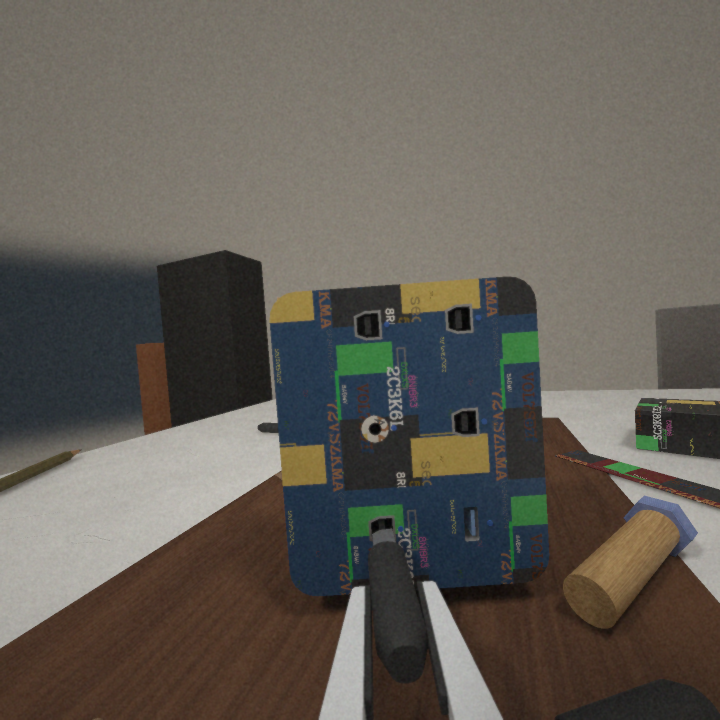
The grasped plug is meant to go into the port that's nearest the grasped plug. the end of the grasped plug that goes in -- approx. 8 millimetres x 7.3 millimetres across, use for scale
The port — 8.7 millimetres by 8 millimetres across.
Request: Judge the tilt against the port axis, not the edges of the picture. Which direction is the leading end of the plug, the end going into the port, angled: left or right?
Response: left
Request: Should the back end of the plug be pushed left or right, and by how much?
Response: Left, 2°
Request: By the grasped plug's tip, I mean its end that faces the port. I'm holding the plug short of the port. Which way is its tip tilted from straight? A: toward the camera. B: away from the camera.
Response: B
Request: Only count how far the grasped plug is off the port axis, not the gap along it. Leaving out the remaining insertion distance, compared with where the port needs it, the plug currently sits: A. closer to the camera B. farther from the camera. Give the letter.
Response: B
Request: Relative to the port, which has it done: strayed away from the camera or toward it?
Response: away
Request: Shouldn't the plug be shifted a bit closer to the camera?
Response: Yes
